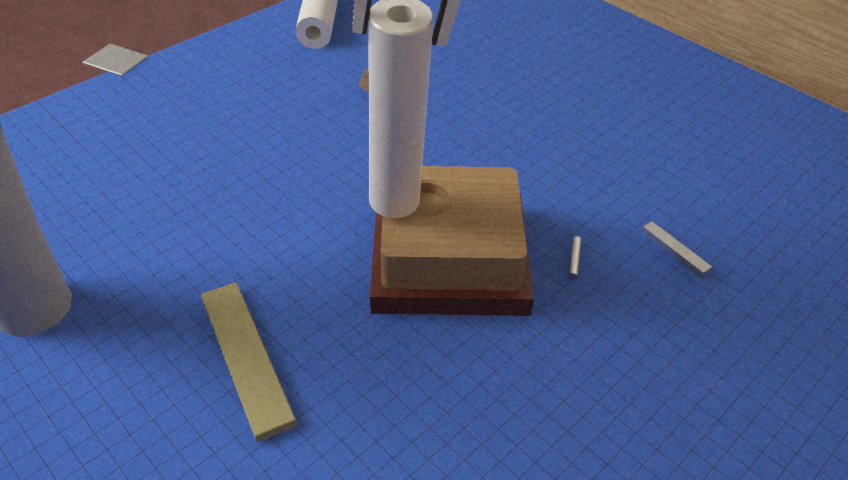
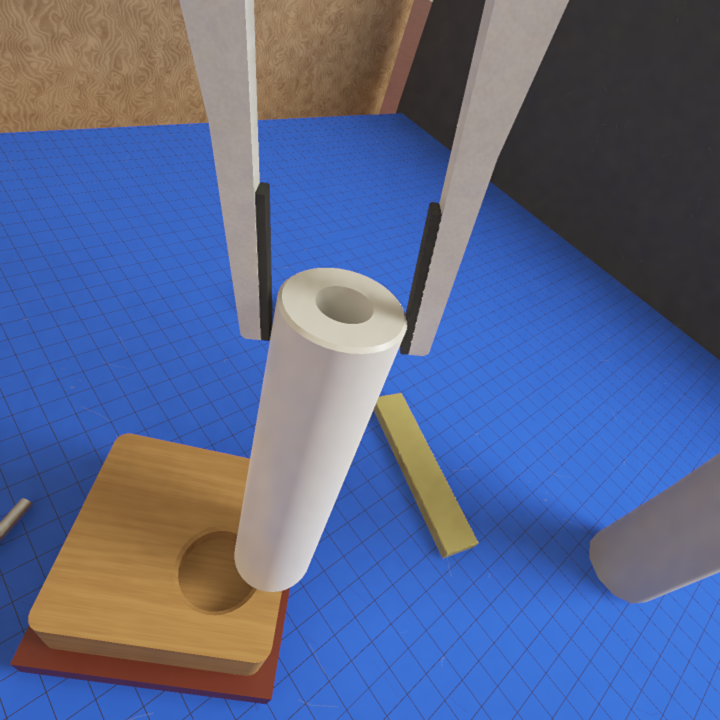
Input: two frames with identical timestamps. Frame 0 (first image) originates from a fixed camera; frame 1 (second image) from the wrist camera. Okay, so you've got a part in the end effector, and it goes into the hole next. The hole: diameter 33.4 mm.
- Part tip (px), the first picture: (394, 198)
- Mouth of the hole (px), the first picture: (426, 197)
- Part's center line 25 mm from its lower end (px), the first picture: (395, 172)
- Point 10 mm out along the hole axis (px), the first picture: (426, 186)
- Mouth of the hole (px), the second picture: (219, 567)
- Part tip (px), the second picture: (273, 552)
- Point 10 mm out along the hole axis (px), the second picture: (221, 559)
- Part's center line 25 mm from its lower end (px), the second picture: (281, 525)
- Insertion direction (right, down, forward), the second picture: [-0.28, 0.64, 0.72]
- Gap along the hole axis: 5.8 mm
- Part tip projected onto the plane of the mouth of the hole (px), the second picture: (271, 557)
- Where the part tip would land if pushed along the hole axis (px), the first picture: (394, 205)

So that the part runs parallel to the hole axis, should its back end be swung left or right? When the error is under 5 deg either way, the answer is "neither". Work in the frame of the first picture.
neither

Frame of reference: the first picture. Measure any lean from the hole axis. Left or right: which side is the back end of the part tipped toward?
Right

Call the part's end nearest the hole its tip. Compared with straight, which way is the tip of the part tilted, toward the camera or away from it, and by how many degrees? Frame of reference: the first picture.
Away from the camera, 5°

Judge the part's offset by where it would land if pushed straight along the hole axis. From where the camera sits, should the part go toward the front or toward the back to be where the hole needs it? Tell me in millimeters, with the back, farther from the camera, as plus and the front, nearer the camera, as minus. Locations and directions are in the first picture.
+7.9 mm
